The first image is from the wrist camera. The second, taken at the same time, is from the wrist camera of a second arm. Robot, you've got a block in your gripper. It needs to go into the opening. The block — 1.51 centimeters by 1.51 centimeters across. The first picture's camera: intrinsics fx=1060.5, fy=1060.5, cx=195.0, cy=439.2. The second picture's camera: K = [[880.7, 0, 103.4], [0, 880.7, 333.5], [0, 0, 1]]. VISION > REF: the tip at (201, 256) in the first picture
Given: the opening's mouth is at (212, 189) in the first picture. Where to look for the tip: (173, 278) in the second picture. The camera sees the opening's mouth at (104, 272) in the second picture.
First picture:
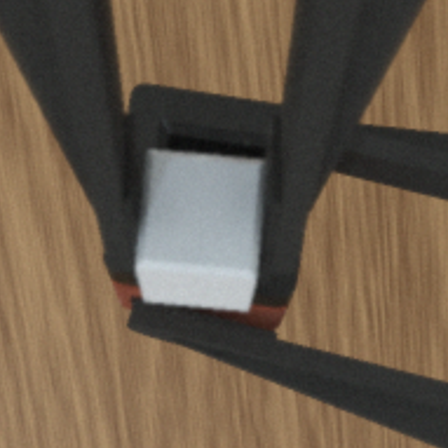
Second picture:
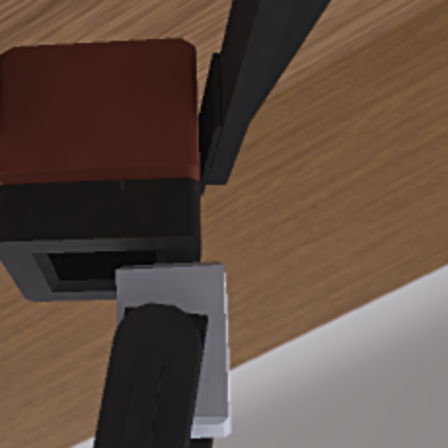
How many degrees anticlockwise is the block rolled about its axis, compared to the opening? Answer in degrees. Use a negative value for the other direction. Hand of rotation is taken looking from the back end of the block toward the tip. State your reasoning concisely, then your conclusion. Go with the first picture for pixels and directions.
Across its tip, its midline runs from (155, 252) to (246, 260)
Matched to the opening, that would run from (156, 249) to (246, 263)
So it's rolled about 4° anticlockwise
Final answer: +4
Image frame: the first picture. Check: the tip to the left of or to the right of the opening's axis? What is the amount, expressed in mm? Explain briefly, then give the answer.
Tip at (201, 256), opening at (212, 189)
Gap along the axis ≈ 1.1 mm
Pushed straight in, it lands at (201, 258)
Its miss has a component of 9.9 px to the left
Scale that way ≈ 6.8 px/mm
Offset = 9.9 / 6.8 = 1.5 mm
Final answer: 1.5 mm left
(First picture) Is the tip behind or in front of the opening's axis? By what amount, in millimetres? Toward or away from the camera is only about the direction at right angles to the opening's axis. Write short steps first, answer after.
The first picture: tip at (201, 256), opening at (212, 189)
The second picture: tip at (173, 278), opening at (104, 272)
Let g be the gap along the axis, d the offset away from the first picture's camera, and s the offset to the right in the first picture
s ≈ -1.5 mm
In the first picture it looks -9.5 mm out along the axis: 0.29 g + 0.96 d + 0.01 s = -9.5
In the second picture it looks 0.8 mm out along the axis: 0.95 g + 0.07 d - 0.31 s = 0.8
Solving: g = 1.1 mm, d = -10.2 mm
Final answer: 10.2 mm in front
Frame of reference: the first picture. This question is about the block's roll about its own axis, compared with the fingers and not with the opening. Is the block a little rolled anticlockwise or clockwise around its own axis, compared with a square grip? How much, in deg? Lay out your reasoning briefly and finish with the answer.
Across its tip, its midline runs from (155, 252) to (246, 260)
Square in the fingers, that would run from (155, 256) to (247, 256)
So it's rolled about 5° clockwise
Final answer: 5 degrees clockwise
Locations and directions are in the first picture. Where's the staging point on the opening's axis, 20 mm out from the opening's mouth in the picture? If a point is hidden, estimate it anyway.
(214, 142)
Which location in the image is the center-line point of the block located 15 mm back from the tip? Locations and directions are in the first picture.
(201, 229)
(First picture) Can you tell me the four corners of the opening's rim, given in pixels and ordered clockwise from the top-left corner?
(168, 129), (274, 146), (257, 250), (151, 233)
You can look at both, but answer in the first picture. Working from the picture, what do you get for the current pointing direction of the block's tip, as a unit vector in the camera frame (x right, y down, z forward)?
[0.00, 0.07, 1.00]
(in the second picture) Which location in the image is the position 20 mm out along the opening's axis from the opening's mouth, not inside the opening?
(104, 404)
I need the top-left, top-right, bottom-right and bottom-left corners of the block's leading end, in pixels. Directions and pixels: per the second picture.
(123, 265), (217, 261), (220, 289), (134, 293)
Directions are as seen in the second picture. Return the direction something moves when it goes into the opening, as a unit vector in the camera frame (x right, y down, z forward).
[0.00, -0.97, 0.25]
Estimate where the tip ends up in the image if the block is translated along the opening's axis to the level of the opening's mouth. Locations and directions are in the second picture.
(173, 270)
